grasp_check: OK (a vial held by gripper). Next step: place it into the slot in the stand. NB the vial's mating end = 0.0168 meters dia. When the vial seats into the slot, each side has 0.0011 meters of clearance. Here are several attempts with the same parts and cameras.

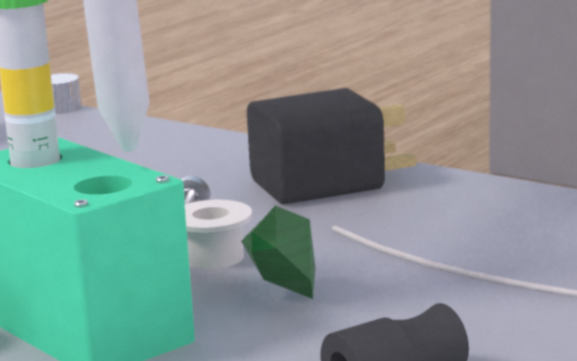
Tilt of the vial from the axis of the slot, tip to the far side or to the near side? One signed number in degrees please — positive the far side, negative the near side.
-3
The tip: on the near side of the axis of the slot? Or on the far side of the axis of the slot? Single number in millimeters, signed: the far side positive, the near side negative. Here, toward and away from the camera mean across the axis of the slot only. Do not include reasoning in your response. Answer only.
14
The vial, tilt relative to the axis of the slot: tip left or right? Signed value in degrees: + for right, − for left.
2
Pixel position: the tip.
(129, 150)

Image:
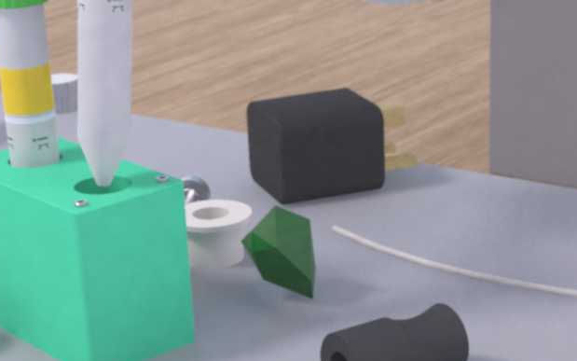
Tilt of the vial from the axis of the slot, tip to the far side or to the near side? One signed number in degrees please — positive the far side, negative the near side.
-4
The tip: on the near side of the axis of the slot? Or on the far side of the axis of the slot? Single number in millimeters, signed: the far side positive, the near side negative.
-1
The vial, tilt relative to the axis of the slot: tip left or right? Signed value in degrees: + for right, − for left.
-6
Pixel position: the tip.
(103, 184)

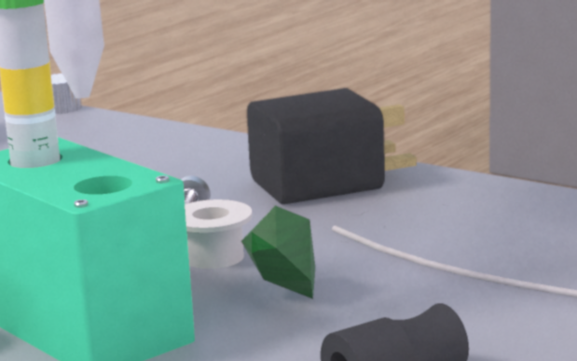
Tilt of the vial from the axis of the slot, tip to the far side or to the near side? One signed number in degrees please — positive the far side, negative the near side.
-12
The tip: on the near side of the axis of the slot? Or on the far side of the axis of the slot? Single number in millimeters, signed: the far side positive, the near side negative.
-3
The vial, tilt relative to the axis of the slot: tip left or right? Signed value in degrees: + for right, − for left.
1
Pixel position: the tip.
(82, 97)

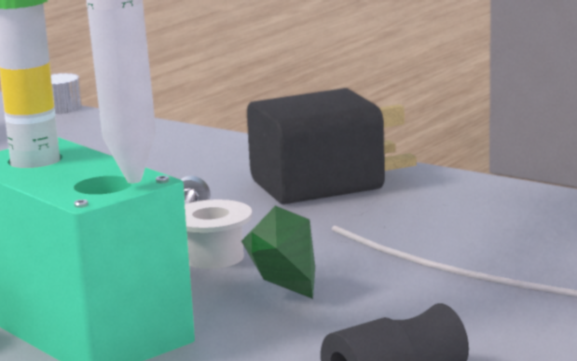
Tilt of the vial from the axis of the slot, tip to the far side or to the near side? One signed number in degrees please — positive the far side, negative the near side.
-2
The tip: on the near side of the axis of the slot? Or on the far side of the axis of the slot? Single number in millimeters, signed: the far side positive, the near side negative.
-7
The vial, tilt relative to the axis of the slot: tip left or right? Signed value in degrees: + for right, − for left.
1
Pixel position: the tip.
(134, 181)

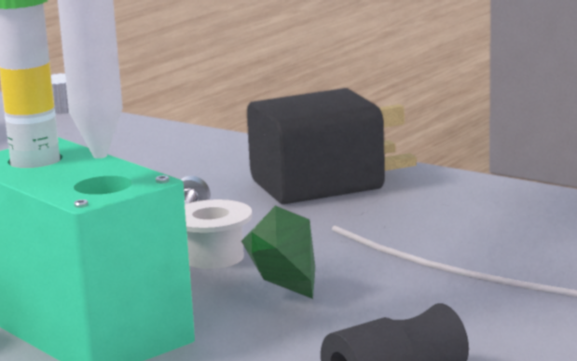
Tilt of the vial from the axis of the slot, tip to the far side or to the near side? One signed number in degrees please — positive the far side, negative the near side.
0
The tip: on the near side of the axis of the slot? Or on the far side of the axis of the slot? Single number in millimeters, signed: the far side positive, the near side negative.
0
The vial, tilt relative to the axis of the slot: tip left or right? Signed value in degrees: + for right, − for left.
0
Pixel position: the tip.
(100, 156)

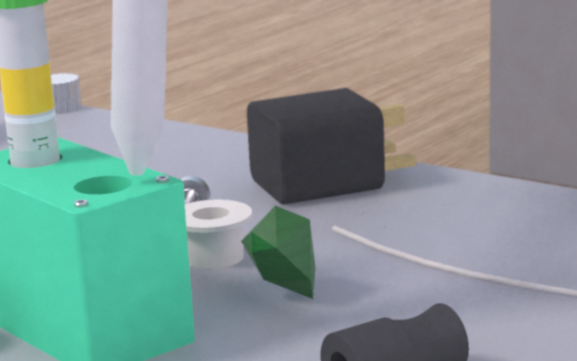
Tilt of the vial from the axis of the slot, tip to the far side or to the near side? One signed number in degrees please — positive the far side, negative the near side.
-4
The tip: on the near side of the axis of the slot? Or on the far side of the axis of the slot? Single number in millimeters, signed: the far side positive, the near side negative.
-2
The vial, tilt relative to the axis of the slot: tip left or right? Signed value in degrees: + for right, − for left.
-6
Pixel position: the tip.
(136, 173)
